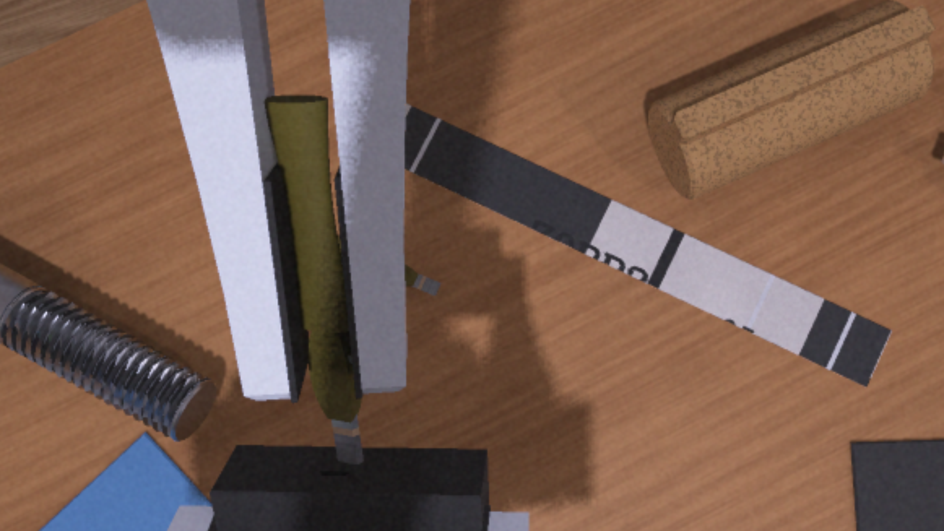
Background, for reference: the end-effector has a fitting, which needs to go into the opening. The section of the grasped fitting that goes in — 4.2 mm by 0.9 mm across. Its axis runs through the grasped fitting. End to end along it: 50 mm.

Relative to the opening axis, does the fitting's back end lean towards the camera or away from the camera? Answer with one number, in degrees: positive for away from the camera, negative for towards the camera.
3
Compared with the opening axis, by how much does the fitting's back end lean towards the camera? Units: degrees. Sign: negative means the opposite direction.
-3
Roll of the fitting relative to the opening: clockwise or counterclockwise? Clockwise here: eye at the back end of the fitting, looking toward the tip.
clockwise
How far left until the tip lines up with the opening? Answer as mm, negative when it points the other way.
2.3
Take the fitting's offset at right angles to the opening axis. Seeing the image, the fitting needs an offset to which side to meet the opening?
The left
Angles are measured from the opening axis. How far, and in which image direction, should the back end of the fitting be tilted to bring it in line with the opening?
2° to the right
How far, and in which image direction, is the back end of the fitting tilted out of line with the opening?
2° to the left
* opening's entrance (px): [334, 473]
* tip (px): [349, 461]
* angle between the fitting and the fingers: 4°
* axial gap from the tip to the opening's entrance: 2.1 mm
